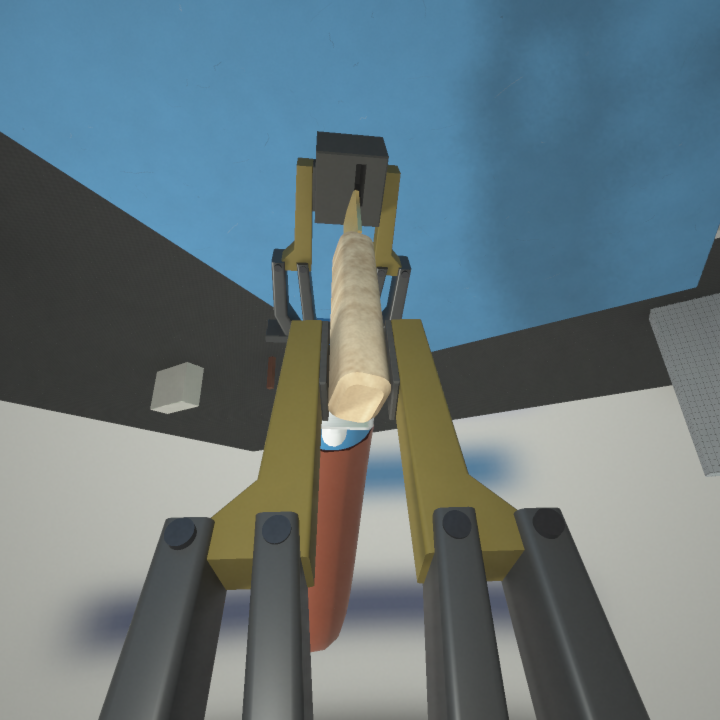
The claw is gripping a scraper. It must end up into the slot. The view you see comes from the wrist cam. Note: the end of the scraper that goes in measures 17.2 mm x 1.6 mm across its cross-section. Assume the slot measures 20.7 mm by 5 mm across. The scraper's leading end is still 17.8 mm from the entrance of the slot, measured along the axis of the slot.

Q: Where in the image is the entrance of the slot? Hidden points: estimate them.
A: [359, 185]
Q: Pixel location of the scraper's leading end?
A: [350, 202]
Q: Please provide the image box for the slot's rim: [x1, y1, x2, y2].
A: [352, 163, 366, 206]
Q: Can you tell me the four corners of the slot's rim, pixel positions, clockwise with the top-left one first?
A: [356, 163], [366, 164], [362, 206], [352, 205]
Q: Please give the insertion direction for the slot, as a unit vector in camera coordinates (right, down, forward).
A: [-0.06, -0.71, 0.70]
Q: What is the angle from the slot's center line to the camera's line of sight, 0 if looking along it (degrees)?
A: 22°
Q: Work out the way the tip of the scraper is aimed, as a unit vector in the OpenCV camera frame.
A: [-0.03, -0.68, 0.73]
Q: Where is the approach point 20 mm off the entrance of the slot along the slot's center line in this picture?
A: [361, 203]
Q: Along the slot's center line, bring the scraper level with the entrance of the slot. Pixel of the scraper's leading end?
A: [349, 186]
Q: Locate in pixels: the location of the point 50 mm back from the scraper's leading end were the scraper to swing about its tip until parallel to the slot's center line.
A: [355, 259]
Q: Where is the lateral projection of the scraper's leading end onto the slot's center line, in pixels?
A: [361, 201]
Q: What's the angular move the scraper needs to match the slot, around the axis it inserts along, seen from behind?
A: 14 degrees counterclockwise
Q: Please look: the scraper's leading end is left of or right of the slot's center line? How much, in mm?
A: left, 5 mm
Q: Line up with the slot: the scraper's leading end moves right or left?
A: right
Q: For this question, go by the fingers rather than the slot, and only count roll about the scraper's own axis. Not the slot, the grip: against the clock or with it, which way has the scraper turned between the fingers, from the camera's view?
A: with
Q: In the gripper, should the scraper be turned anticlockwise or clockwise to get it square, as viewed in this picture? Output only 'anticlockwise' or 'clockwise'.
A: anticlockwise
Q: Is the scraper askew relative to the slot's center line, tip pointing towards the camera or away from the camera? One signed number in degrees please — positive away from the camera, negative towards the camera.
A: 3
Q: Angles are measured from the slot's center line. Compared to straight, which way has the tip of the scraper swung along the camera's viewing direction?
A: Away from the camera
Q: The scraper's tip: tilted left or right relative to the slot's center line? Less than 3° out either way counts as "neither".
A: neither
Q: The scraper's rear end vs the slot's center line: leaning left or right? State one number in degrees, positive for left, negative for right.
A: 1
